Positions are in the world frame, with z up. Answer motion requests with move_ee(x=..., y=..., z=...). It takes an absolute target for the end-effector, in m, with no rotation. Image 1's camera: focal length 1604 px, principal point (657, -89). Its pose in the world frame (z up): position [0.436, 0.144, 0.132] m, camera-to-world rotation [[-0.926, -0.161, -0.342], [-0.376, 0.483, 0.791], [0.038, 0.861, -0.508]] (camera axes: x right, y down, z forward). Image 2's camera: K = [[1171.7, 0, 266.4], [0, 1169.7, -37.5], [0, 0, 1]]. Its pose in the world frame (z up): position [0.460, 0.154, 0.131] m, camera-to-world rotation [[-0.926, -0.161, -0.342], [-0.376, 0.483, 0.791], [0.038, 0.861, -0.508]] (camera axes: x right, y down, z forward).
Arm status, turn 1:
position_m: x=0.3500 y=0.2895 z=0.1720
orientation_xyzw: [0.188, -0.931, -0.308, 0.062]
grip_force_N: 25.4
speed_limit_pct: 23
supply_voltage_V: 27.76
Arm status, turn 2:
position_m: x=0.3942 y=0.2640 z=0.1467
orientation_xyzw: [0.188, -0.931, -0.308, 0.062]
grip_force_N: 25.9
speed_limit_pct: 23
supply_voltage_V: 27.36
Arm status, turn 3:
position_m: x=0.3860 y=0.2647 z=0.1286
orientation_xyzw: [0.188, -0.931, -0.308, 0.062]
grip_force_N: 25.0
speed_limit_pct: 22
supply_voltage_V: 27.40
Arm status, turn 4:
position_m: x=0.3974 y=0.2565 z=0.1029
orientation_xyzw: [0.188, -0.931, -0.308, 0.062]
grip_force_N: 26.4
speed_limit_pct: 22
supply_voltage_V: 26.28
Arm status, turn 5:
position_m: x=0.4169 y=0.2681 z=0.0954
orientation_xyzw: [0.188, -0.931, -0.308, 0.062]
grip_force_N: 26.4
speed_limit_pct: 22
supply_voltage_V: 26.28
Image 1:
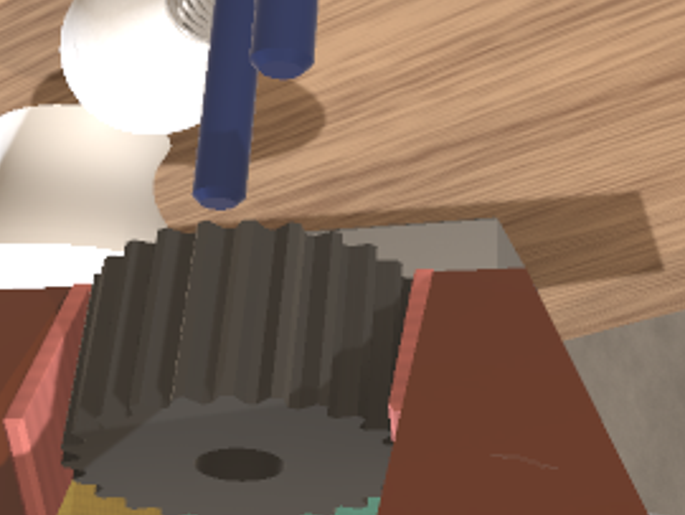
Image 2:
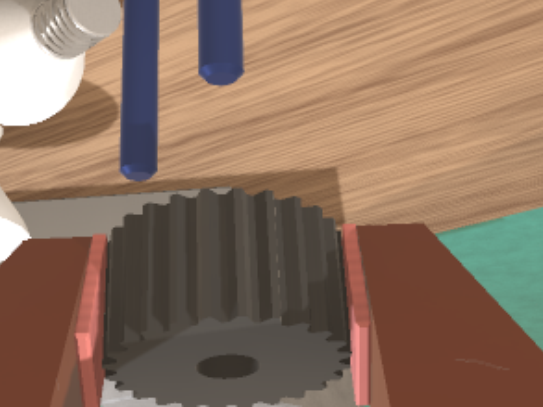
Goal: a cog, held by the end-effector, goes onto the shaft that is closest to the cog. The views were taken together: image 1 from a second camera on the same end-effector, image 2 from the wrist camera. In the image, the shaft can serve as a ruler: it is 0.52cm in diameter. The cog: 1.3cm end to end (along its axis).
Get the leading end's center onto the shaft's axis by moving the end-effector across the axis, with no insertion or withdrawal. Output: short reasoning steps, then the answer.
Now at x=0.4169 y=0.2681 z=0.0954
Move by x=-0.0002 y=0.0005 z=0.0000
x: 0.4169 - 0.0002 = 0.4167
y: 0.2681 + 0.0005 = 0.2686
z: 0.0954 + 0.0000 = 0.0954
Final answer: move_ee(x=0.4167, y=0.2686, z=0.0954)
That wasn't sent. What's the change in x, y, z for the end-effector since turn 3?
x=0.0309 y=0.0034 z=-0.0332
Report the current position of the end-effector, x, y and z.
x=0.4169 y=0.2681 z=0.0954
